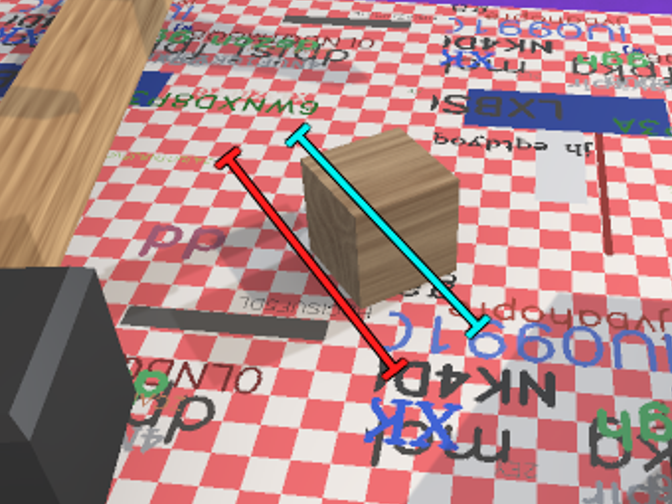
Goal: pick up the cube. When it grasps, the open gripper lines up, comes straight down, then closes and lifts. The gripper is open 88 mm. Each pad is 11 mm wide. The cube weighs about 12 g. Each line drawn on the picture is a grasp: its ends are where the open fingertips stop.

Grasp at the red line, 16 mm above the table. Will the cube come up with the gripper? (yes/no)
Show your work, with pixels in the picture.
Open fingertips: (227, 158) and (394, 369)
Way in: clear.
Between the pads: nothing. They close 4 mm to the side of it.
Answer: no
